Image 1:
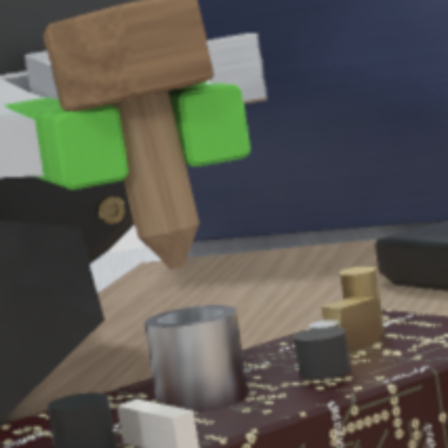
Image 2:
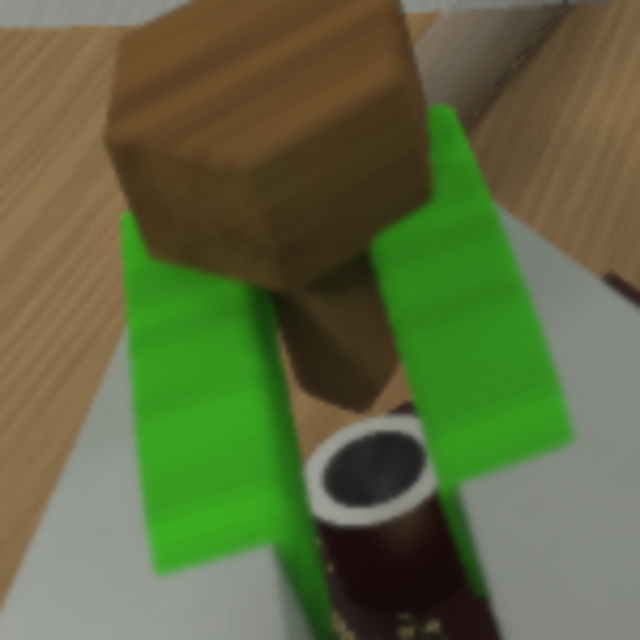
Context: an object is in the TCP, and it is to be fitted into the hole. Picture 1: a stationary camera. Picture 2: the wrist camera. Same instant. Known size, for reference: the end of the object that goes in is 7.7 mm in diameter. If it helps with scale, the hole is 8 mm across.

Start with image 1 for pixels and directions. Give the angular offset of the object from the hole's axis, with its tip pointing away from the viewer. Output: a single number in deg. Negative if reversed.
-4

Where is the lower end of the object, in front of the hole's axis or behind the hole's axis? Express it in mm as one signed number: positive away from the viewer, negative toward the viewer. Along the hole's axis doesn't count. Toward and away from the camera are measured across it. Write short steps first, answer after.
Image 1: tip at (176, 267), hole at (190, 316)
Image 2: tip at (361, 404), hole at (374, 468)
Let g be the gap along the axis, d the offset away from image 1's camera, and s the offset to the right in image 1
s ≈ -0.7 mm
In image 1 it looks 6.0 mm out along the axis: 0.98 g + 0.2 d = 6.0
In image 2 it looks 4.7 mm out along the axis: 0.74 g - 0.63 d + 0.24 s = 4.7
Solving: g = 6.2 mm, d = -0.4 mm
Final answer: -0.4

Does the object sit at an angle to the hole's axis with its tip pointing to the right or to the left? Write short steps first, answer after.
Tip at (176, 267)
30 mm back along its center line: (120, 26)
If it were straight, that would be at (139, 22)
The difference has a component of 19.7 px to the left
At about 8.31 px/mm, that's 19.7 / 8.31 = 2.4 mm
Its back end leans asin(2.4 / 30) = 5° that way, so its tip points to the right
Final answer: Right
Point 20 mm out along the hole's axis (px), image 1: (165, 154)
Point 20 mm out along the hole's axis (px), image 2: (294, 265)
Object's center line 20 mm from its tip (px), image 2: (297, 199)
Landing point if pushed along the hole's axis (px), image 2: (383, 463)
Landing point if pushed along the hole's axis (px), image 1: (184, 317)
